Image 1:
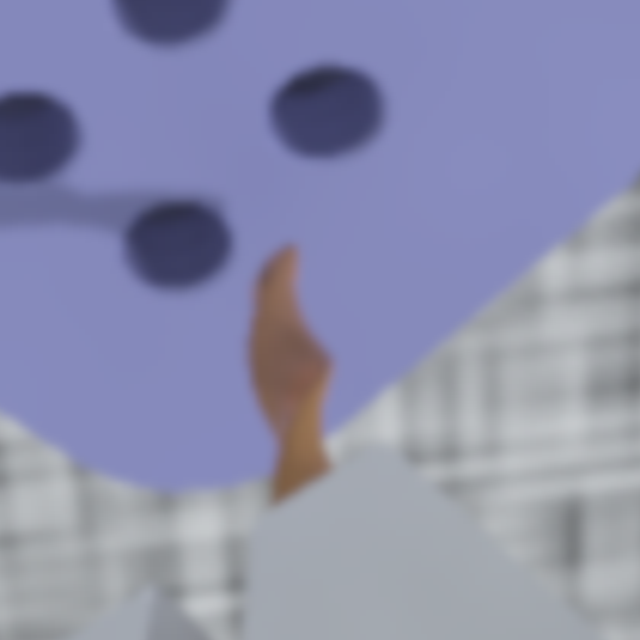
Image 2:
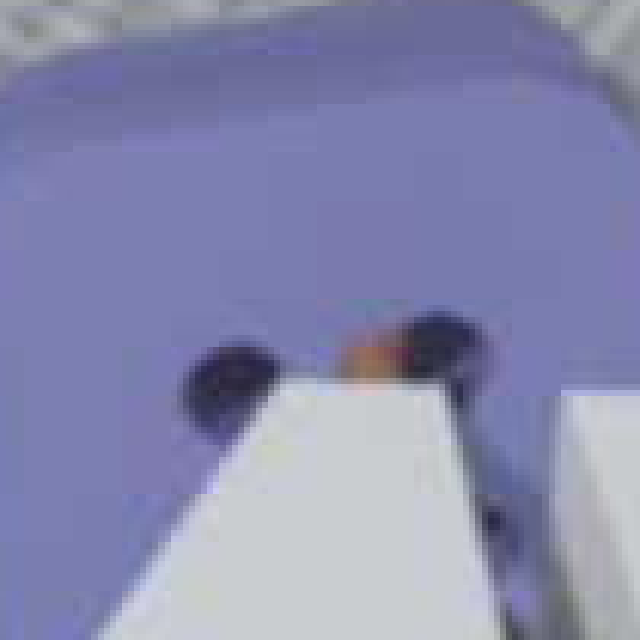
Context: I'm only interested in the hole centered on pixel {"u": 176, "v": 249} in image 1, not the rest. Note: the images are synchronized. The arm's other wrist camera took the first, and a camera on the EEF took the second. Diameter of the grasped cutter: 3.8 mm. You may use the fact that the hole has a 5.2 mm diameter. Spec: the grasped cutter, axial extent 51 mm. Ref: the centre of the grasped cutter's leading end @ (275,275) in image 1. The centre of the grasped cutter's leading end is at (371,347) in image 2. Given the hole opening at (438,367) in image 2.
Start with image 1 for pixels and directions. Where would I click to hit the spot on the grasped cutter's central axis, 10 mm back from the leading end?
(301,422)
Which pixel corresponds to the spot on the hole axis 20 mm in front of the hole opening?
(238,553)
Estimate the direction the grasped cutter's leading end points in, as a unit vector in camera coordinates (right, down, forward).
[0.00, -0.53, 0.85]
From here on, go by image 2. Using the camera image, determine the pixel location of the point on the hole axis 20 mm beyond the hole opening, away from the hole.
(501,551)
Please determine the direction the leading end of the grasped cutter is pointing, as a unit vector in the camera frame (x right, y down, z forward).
[-0.03, -0.22, 0.98]
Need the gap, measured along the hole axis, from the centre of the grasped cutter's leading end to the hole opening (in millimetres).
2.9 mm
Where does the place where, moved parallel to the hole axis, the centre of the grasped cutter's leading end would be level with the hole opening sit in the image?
(365,324)
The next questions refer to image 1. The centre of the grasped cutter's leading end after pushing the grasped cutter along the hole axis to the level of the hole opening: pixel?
(265,236)
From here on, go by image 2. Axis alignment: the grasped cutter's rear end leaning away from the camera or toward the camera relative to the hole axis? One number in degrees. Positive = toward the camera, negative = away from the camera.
-2
